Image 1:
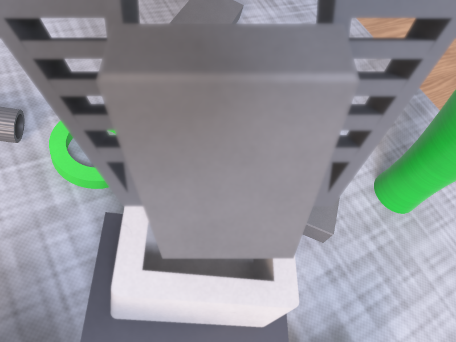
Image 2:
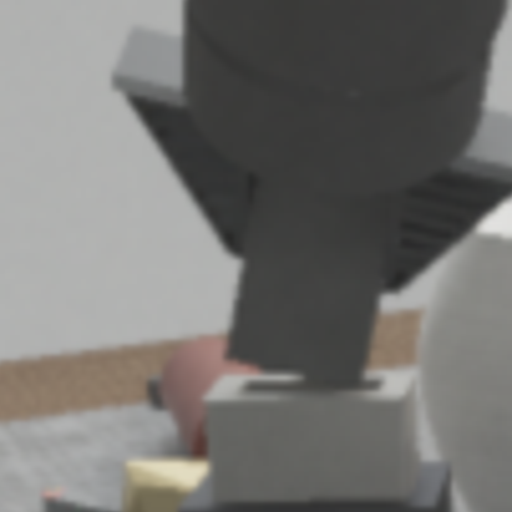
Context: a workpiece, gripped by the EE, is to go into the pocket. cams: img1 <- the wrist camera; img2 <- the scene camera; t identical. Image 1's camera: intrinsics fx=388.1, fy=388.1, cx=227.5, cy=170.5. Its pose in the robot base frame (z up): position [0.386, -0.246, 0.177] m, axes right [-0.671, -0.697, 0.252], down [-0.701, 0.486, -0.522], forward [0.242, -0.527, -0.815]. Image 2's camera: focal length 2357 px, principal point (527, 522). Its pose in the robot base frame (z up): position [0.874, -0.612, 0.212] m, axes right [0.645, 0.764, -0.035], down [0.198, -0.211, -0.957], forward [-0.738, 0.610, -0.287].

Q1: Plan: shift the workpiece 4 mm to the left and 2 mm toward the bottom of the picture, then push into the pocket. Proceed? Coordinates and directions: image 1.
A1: Not yet. Tilt the workpiece's upper end 15° to the right, pivoting on its tip. Then make that move, and push it straight in.
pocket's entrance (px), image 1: (211, 251)
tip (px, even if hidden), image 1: (227, 238)
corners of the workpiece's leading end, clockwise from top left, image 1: (169, 221), (286, 221), (290, 257), (165, 257)
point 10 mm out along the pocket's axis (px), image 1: (219, 237)
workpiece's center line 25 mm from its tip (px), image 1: (227, 190)
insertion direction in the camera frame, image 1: [-0.25, 0.52, 0.81]
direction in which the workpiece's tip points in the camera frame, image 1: [0.00, 0.56, 0.83]
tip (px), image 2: (294, 370)
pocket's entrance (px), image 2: (311, 385)
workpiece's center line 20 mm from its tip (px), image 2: (309, 293)
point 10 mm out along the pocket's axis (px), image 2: (308, 346)
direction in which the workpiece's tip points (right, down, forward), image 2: [-0.22, 0.92, 0.32]
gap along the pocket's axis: 4 mm
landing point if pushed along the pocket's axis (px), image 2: (295, 388)
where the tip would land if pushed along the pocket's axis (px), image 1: (224, 244)

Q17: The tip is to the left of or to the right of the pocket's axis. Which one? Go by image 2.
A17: left

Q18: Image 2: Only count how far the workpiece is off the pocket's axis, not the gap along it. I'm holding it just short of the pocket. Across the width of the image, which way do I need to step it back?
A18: To the right.
